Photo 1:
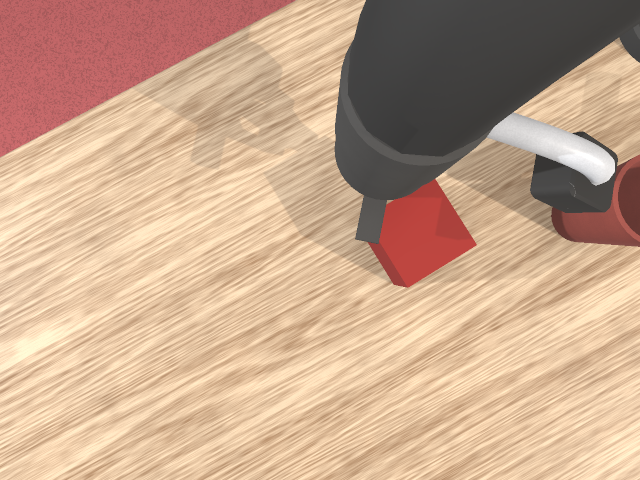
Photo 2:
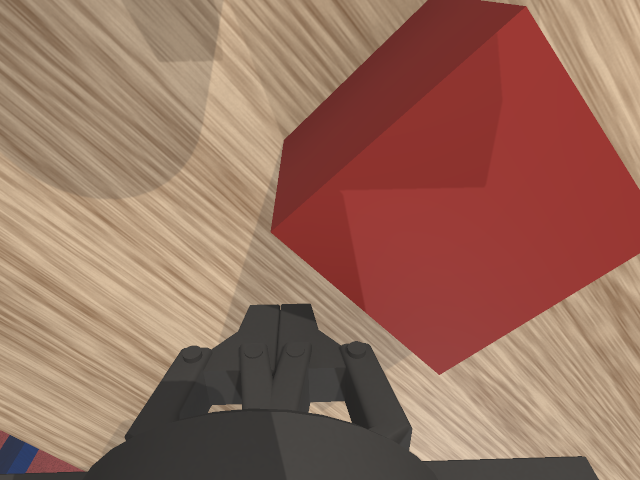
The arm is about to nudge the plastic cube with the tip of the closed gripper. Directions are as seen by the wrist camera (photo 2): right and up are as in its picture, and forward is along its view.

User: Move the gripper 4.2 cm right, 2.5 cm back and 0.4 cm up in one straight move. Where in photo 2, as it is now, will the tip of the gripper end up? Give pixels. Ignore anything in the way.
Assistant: [445, 322]

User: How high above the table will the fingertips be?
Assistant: 5.9 cm

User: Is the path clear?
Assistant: No
